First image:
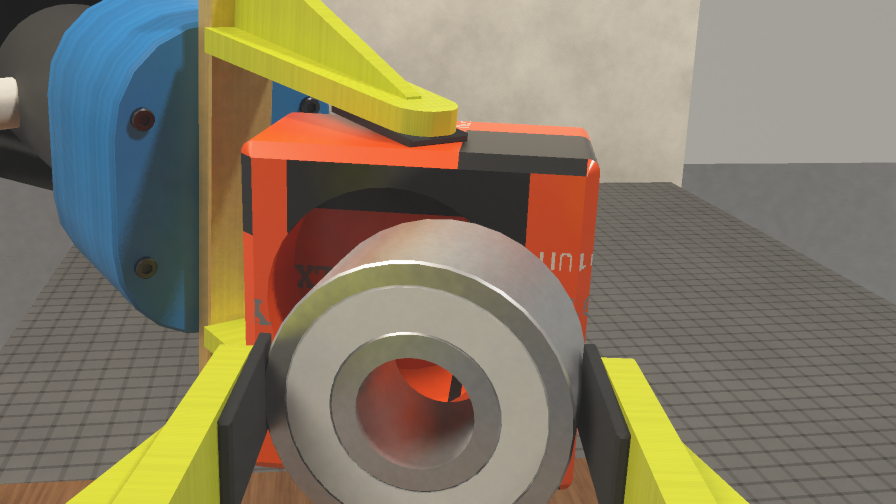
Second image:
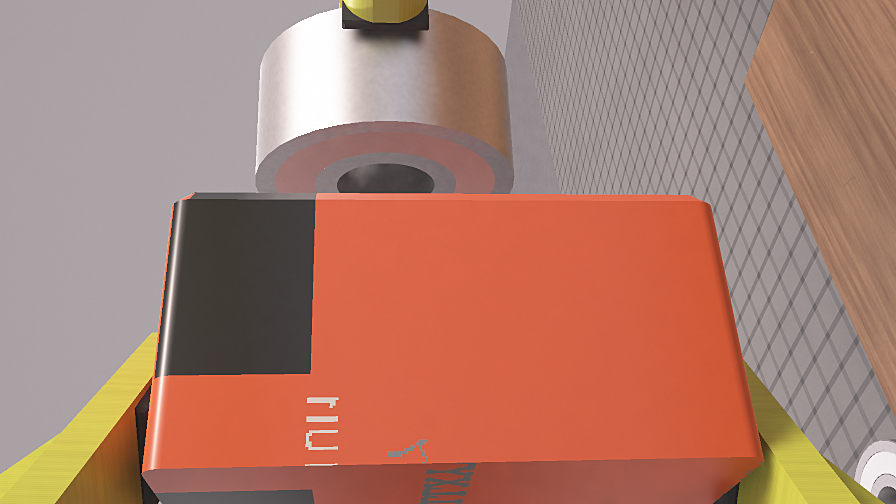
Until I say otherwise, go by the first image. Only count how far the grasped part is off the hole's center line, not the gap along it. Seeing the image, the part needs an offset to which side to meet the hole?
The left

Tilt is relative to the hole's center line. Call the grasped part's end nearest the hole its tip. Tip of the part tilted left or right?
Right

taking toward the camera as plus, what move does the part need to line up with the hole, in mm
-5 mm

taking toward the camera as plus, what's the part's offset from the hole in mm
+5 mm
